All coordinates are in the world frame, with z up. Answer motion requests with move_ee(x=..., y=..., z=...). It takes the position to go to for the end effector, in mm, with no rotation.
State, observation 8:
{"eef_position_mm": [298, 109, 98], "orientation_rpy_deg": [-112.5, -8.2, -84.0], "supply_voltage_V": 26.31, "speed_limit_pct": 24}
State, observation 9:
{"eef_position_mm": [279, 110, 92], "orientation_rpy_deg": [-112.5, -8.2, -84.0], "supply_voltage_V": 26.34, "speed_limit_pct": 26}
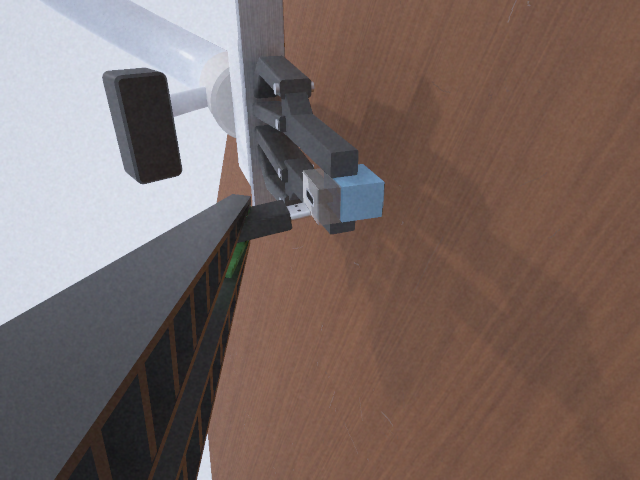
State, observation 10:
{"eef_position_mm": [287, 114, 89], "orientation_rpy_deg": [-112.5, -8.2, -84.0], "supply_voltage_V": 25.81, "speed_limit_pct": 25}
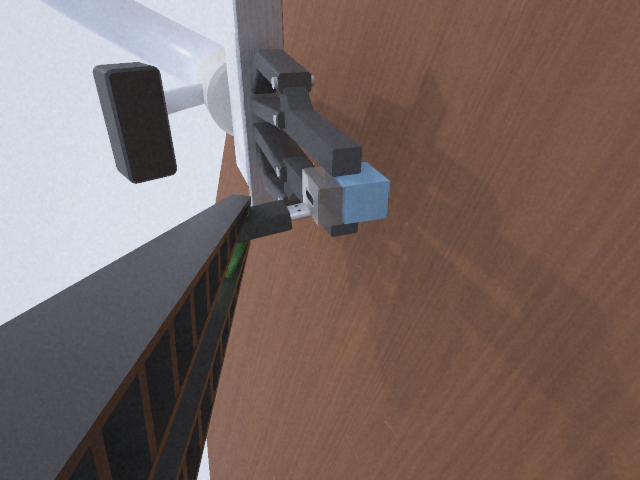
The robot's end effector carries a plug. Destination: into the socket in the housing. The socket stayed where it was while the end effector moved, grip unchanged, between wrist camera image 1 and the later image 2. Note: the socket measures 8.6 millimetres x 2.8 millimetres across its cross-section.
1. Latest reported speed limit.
25%
